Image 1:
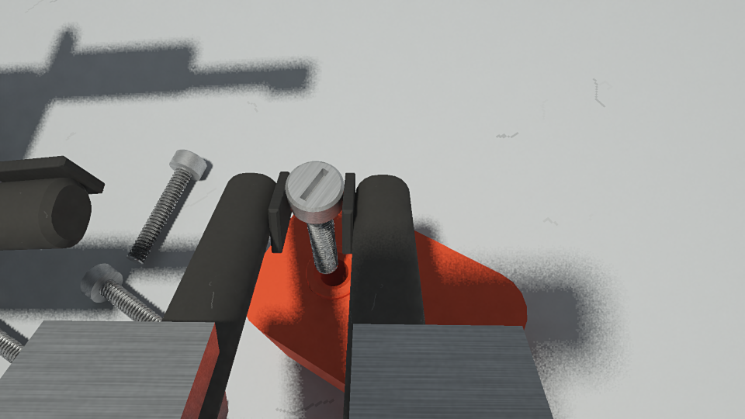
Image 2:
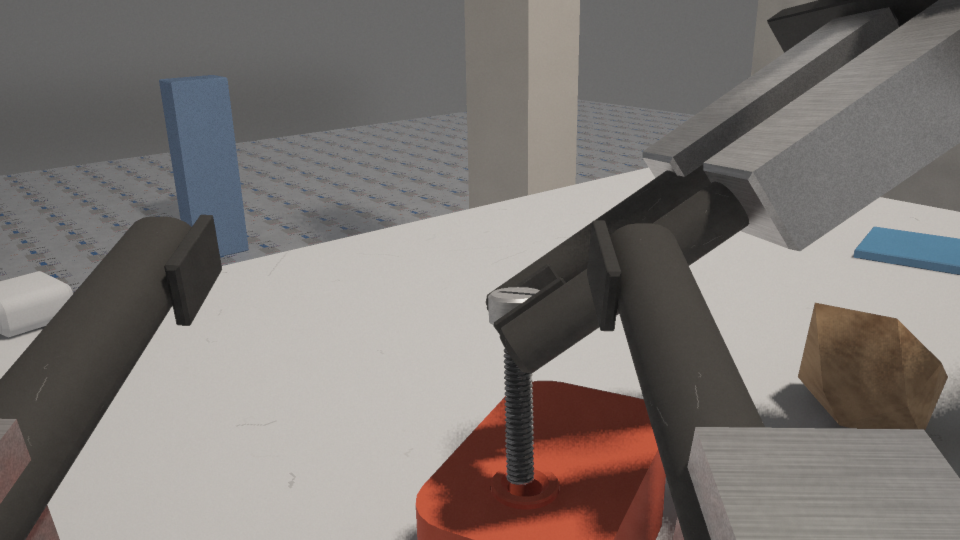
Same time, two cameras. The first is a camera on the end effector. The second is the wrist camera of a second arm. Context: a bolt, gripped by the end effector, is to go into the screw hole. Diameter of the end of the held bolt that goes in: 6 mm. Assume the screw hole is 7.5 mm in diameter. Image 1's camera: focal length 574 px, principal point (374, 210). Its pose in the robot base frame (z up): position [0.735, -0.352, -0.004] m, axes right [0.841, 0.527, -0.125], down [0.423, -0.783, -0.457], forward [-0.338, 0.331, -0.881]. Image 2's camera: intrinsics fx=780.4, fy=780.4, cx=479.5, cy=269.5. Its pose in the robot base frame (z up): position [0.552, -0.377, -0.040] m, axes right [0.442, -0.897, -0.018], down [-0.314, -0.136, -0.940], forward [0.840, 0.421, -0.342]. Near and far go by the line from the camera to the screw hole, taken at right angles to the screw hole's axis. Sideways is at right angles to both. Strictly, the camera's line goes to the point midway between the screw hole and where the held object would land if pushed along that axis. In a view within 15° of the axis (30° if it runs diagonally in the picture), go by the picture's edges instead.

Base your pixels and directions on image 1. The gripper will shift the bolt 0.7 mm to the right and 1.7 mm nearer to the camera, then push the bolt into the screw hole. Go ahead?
Not yet. Tilt the bolt's upper end 7 degrees to the left and 4 degrees further from the camera, pivoting on its tip. Then make that move, and push it straight in.
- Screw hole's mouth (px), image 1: (333, 270)
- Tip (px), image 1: (326, 263)
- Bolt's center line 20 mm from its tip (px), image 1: (321, 230)
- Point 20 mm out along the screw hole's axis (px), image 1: (316, 238)
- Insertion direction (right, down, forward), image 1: [0.12, 0.46, 0.88]
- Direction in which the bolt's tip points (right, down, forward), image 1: [-0.02, 0.46, 0.89]
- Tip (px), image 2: (520, 479)
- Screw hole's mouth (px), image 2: (524, 481)
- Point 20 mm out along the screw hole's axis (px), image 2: (525, 399)
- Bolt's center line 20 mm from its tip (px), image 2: (518, 389)
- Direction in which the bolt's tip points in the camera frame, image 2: [0.03, 0.98, 0.21]
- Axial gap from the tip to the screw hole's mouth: 1.8 mm
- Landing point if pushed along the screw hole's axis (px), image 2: (520, 486)
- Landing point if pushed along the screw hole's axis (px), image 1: (327, 266)
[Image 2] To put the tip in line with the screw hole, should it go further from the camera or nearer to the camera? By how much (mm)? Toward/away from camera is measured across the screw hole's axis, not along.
Further, 1.6 mm
